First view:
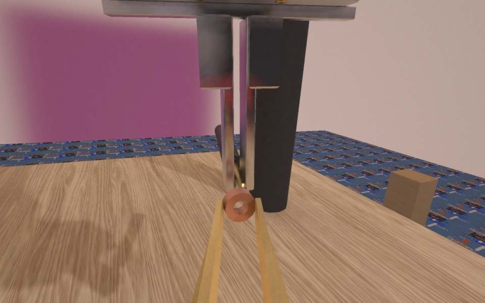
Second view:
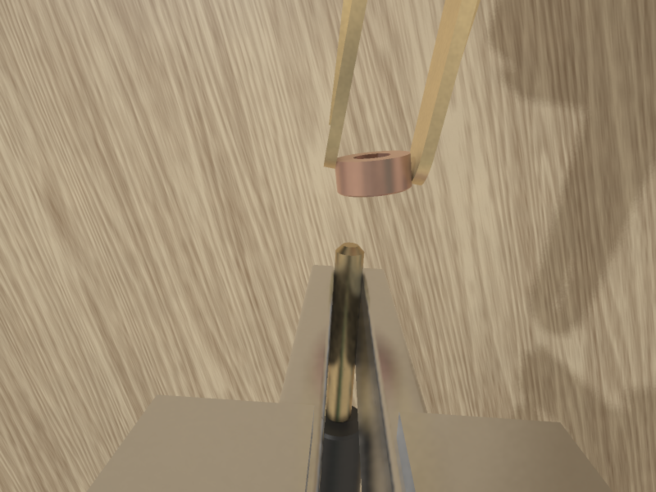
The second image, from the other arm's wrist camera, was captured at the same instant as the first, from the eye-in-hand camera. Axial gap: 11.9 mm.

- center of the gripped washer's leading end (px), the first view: (237, 201)
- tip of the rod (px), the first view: (241, 189)
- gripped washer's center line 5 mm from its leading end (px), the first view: (240, 206)
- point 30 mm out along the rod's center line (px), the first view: (251, 219)
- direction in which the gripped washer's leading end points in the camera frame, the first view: [-0.30, -0.27, 0.91]
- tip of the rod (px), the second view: (350, 244)
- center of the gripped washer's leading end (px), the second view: (374, 189)
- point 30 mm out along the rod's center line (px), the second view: (361, 93)
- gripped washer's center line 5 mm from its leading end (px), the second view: (372, 164)
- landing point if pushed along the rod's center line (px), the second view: (369, 245)
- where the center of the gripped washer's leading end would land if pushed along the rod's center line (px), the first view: (234, 191)
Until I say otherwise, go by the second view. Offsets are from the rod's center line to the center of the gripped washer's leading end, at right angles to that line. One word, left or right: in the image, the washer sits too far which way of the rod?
right
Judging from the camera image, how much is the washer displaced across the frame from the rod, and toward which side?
4 mm toward the right
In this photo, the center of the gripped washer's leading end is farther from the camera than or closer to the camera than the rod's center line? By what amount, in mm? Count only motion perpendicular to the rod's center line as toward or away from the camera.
1 mm farther
